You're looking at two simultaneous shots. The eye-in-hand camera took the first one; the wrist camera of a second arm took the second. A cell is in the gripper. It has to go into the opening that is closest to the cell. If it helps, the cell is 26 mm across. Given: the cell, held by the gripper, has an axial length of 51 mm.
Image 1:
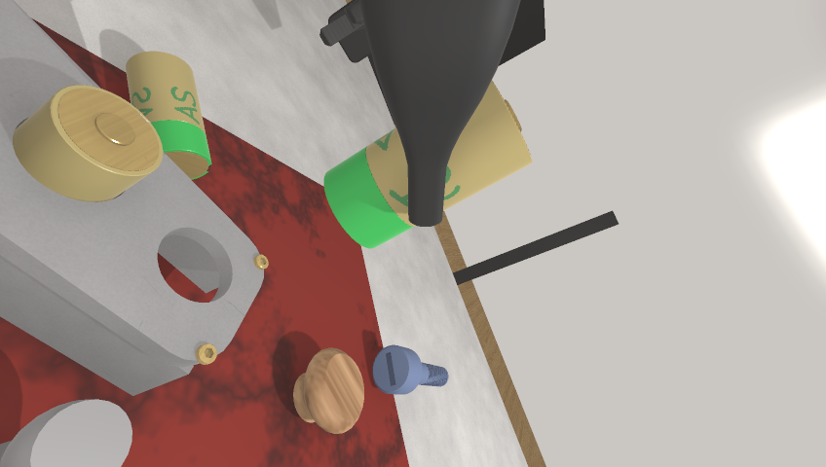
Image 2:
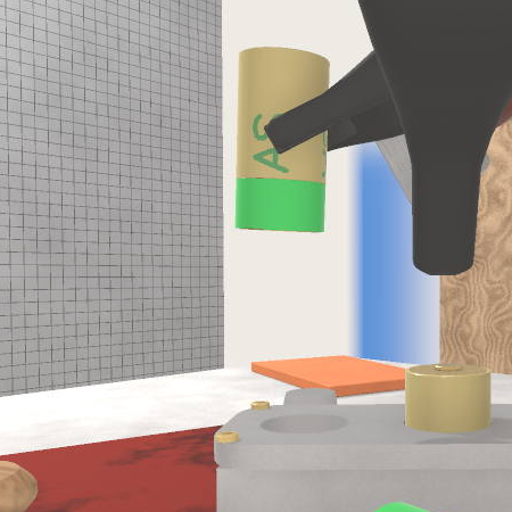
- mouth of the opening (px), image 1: (198, 264)
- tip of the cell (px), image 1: (352, 209)
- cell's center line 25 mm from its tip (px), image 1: (425, 166)
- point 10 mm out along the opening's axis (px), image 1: (219, 253)
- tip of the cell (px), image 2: (280, 230)
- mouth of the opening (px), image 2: (305, 423)
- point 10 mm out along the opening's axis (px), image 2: (305, 390)
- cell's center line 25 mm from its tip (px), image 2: (282, 145)
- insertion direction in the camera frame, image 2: [0.00, 1.00, 0.03]
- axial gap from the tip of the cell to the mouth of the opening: 57.8 mm
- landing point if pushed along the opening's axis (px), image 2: (281, 423)
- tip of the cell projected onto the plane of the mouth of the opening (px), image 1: (215, 277)

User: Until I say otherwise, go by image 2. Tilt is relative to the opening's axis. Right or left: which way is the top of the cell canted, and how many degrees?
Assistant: Right, 2 degrees

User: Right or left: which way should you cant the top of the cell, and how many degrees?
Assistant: Left, 2 degrees

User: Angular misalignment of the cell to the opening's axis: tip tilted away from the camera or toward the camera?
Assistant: away
